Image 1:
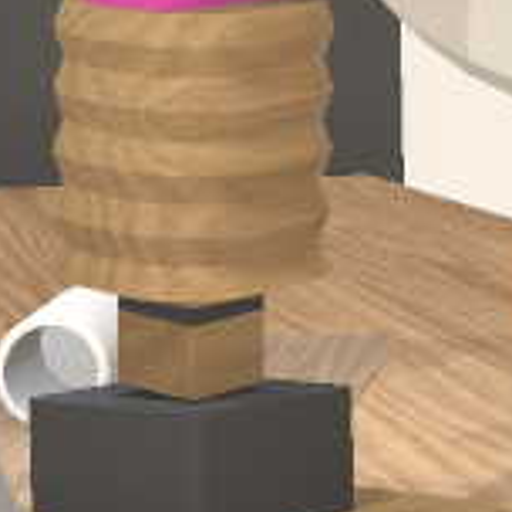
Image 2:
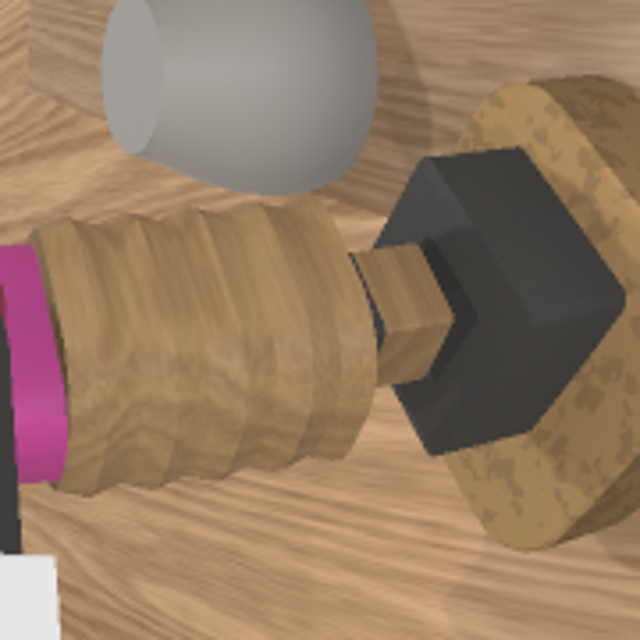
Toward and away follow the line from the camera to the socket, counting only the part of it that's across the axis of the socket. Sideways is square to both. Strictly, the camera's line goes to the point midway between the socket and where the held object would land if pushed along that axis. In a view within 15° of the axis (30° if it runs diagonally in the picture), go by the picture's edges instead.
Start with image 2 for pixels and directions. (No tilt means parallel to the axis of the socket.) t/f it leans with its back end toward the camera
false
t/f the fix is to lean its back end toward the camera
true
